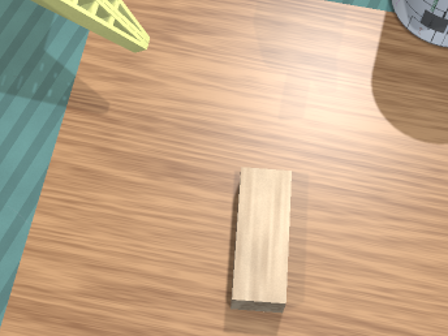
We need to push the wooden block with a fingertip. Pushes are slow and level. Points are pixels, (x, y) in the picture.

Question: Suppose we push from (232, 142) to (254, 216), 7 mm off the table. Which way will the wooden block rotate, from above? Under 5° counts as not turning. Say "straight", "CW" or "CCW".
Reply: straight
